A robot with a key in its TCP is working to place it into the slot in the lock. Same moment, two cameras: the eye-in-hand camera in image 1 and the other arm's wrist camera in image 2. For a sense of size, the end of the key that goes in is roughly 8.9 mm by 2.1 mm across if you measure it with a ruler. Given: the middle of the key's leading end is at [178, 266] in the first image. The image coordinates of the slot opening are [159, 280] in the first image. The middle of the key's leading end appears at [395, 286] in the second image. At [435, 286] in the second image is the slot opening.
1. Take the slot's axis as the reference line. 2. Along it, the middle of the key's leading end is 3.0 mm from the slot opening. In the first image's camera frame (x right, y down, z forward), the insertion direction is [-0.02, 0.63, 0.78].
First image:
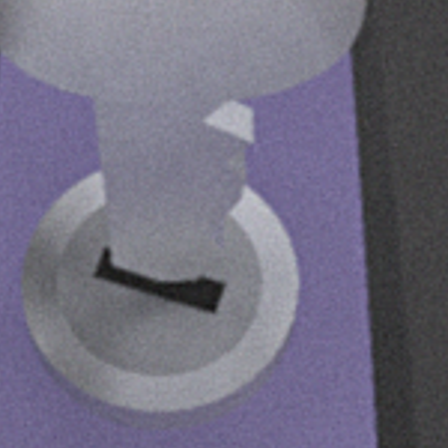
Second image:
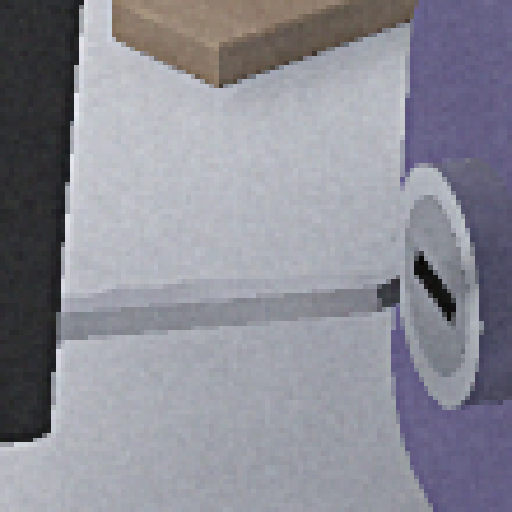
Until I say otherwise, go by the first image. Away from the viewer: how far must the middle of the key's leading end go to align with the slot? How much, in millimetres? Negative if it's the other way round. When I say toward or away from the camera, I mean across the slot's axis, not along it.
0.2
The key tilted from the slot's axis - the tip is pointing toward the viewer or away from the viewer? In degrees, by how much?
Away, 2 degrees
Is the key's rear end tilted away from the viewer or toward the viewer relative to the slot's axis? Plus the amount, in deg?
Toward, 2 degrees
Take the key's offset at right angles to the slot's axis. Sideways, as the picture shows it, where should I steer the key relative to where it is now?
Further left
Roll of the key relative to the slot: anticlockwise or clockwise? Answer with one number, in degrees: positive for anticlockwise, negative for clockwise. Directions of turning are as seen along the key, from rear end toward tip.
19
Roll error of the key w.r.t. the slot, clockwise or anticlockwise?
Anticlockwise
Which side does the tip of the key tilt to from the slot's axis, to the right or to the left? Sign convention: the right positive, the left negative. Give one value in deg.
0
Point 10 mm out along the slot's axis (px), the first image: [157, 222]
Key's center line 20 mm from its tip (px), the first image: [176, 142]
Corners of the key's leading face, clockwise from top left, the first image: [159, 252], [196, 251], [197, 279], [159, 280]
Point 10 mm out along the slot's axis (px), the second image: [318, 301]
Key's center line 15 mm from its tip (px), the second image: [217, 302]
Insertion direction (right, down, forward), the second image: [0.96, -0.11, 0.24]
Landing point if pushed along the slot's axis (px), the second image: [429, 282]
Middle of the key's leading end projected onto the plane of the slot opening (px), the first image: [178, 282]
